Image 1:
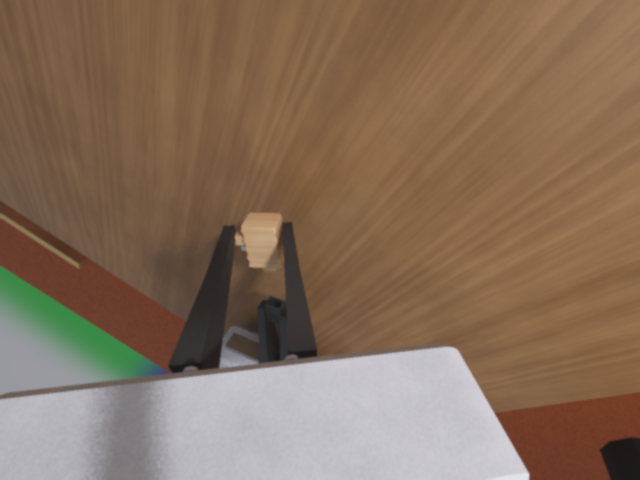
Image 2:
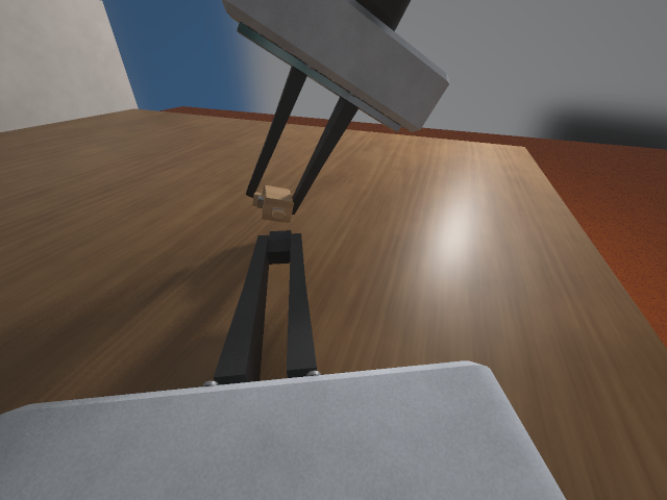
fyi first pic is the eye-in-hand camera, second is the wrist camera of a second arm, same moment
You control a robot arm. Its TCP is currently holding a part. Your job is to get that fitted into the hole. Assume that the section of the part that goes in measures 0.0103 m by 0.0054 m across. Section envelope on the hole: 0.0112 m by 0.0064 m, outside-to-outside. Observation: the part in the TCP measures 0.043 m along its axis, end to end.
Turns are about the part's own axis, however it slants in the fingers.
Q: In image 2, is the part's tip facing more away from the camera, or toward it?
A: toward

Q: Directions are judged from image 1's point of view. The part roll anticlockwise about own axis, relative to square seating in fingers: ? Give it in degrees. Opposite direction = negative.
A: -14

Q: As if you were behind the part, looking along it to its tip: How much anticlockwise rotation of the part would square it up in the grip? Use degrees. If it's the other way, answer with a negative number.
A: 14
